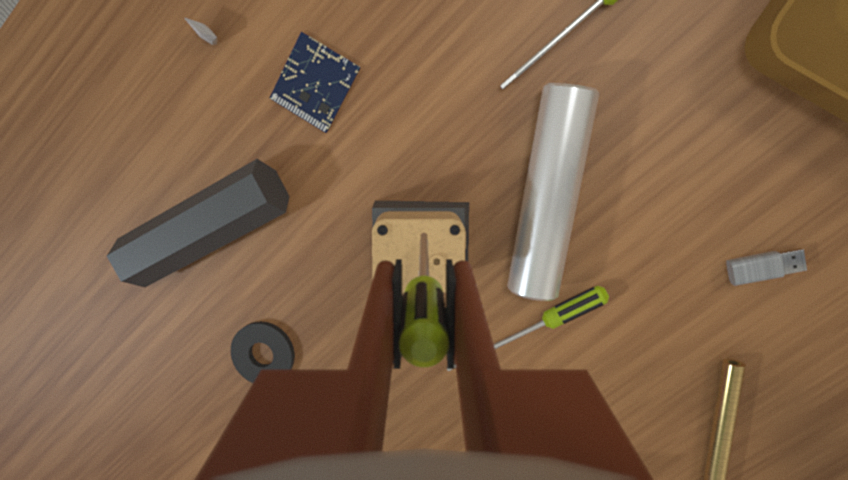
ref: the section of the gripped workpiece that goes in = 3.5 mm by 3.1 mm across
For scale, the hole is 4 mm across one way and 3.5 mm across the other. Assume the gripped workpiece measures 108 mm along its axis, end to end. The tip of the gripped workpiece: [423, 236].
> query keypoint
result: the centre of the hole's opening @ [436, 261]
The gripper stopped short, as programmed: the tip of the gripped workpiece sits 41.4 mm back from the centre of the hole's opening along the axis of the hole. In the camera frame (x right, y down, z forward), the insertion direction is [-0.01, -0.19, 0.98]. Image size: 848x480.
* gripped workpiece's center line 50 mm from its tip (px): [423, 272]
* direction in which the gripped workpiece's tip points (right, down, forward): [0.00, -0.25, 0.97]
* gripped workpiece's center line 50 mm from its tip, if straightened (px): [426, 263]
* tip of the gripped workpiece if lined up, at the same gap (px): [440, 283]
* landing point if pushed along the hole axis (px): [422, 221]
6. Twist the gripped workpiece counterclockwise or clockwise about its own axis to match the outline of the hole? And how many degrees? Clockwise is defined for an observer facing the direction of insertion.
Can't tell exactly from this view: somewhere between 25° clockwise and 9° counterclockwise. I'd look again from closer, or from another side.
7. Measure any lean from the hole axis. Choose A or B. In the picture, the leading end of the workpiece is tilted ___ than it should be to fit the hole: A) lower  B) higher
B
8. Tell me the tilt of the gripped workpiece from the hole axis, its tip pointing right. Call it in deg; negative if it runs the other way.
+1
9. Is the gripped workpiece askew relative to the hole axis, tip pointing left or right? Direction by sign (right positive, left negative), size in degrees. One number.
+1
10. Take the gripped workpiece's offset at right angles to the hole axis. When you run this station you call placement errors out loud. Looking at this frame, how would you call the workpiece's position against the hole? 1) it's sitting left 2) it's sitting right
1
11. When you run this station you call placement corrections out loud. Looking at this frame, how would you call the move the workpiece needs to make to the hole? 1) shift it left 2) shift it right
2
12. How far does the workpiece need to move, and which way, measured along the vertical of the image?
21 mm toward the bottom
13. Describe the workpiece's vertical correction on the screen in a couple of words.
Move it down
